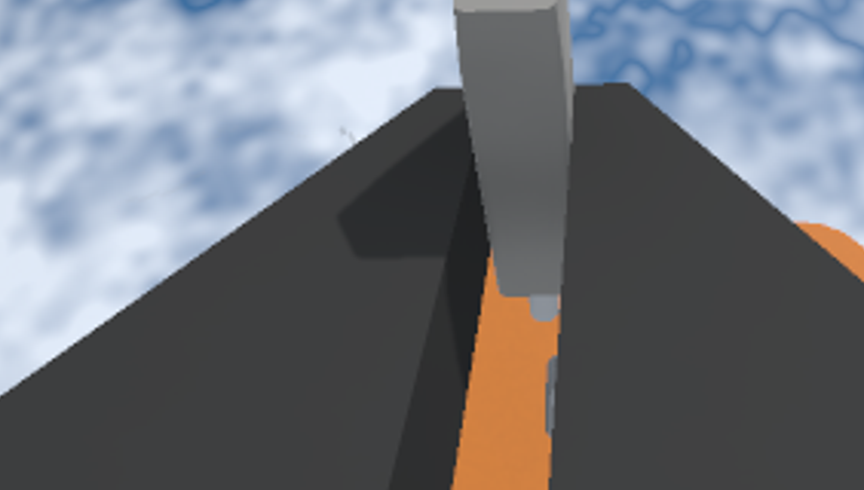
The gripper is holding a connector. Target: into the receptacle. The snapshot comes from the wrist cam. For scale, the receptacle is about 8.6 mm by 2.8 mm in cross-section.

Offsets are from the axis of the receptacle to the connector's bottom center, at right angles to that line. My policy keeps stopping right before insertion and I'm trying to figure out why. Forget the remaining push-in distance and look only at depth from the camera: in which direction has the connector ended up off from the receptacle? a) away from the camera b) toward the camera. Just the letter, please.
a
